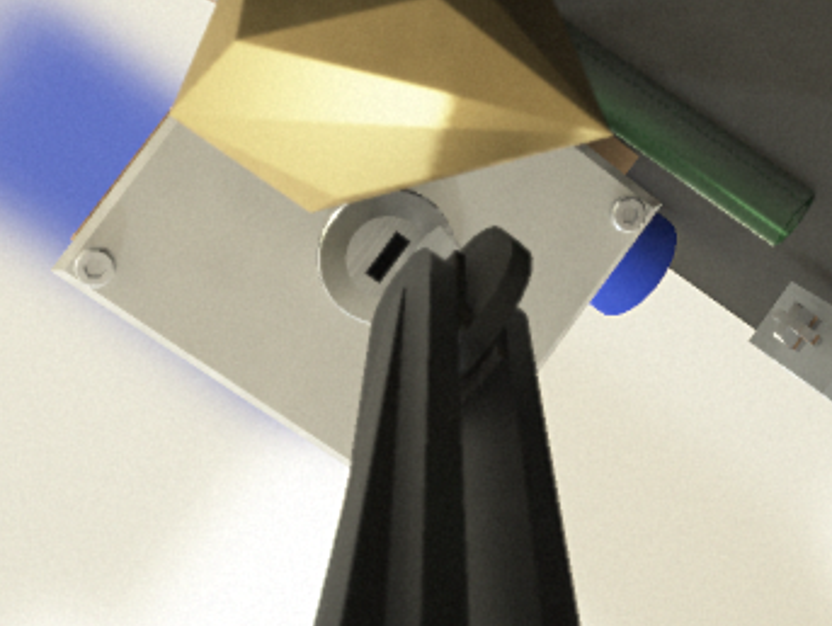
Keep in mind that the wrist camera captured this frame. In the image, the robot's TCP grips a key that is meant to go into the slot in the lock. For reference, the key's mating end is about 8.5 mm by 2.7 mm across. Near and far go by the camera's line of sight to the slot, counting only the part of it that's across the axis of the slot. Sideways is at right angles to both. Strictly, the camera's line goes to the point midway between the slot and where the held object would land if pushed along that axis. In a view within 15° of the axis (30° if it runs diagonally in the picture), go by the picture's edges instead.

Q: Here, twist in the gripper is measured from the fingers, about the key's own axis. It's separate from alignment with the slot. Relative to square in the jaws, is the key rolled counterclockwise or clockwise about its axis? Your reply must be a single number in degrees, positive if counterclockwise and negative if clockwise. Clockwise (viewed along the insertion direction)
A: -3
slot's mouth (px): (387,257)
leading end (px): (427,245)
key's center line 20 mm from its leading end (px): (450,278)
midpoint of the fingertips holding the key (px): (448,296)
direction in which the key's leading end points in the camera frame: [-0.17, -0.07, 0.98]
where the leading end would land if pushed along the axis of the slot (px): (427,245)
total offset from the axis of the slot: 7.2 mm
